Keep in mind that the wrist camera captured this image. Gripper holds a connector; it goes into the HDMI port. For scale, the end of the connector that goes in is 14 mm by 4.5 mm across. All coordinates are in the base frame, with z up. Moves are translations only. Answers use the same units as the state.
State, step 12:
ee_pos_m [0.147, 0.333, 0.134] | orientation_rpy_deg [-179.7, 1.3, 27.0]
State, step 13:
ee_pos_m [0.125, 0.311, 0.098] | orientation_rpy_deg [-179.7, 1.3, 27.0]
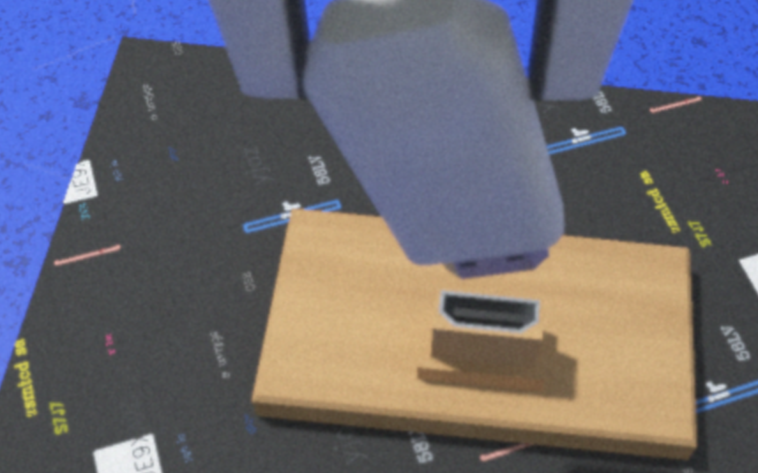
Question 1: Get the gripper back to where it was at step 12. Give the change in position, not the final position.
[0.022, 0.022, 0.036]
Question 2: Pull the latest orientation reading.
[-179.7, 1.3, 27.0]
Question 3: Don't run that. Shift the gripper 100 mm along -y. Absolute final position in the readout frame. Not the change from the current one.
[0.125, 0.211, 0.098]
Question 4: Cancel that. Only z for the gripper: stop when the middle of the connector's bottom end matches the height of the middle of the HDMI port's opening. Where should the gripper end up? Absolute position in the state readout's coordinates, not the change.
[0.125, 0.311, 0.073]
